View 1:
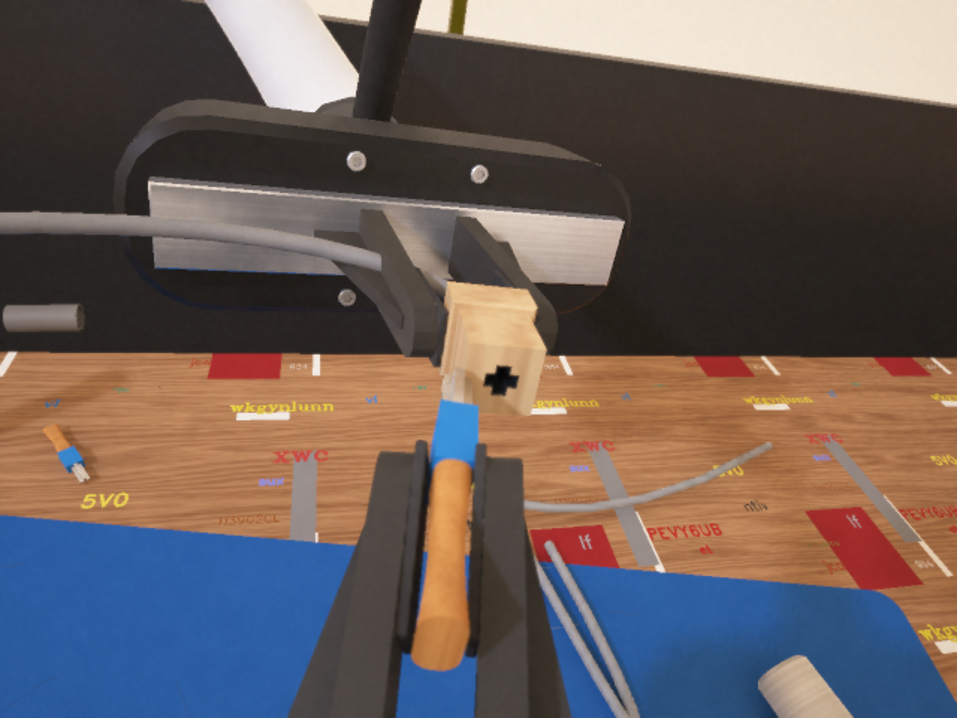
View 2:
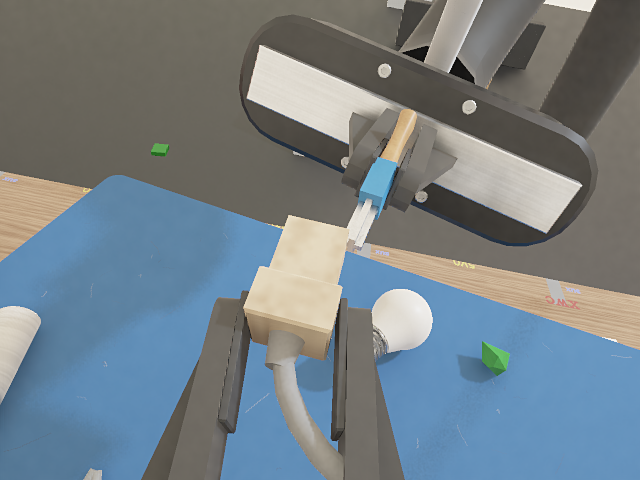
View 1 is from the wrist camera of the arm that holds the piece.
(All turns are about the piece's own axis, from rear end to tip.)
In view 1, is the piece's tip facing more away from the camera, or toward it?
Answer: away
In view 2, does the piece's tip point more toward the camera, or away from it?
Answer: toward
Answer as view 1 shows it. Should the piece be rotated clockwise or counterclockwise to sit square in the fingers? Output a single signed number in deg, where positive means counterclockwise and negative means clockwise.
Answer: +8.8
